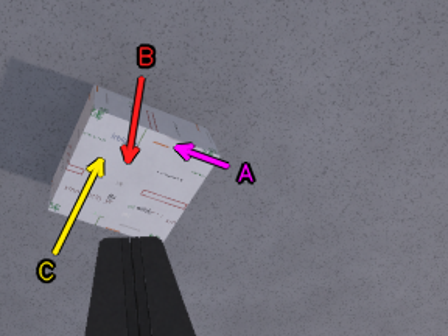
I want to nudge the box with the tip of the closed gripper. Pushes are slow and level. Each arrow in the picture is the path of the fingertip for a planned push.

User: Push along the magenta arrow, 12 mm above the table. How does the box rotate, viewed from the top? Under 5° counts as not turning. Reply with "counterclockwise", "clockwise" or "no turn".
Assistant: counterclockwise
